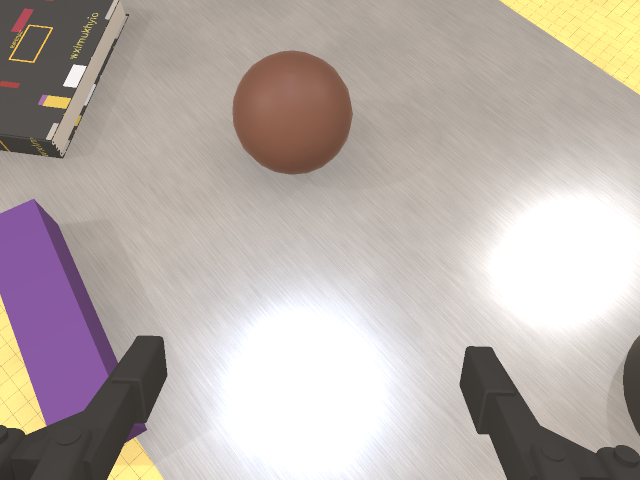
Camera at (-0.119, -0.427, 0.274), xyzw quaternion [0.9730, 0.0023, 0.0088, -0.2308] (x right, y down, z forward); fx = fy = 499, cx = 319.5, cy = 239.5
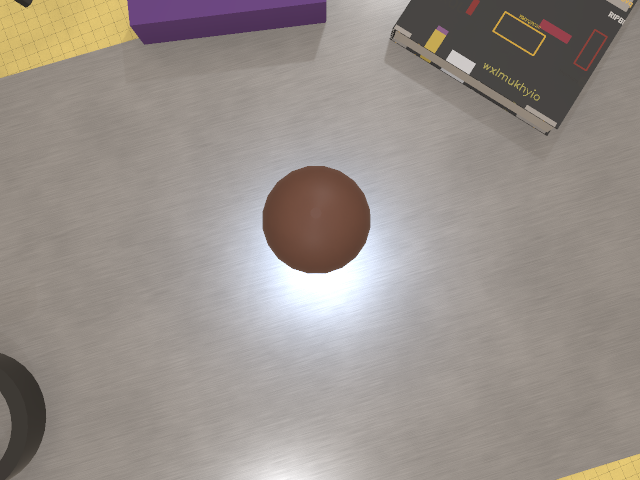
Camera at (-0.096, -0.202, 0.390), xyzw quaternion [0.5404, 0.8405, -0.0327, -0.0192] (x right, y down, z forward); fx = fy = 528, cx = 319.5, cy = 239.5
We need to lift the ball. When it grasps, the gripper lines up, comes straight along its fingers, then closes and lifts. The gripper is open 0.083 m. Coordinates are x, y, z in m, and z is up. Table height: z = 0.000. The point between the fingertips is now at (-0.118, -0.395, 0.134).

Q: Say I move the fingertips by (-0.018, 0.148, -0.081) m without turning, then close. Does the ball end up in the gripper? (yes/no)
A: no

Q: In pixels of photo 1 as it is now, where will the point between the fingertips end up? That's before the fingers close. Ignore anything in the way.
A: (282, 128)

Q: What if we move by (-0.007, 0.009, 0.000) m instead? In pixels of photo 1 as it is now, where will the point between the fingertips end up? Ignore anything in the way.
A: (291, 328)

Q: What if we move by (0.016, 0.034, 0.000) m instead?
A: (365, 253)
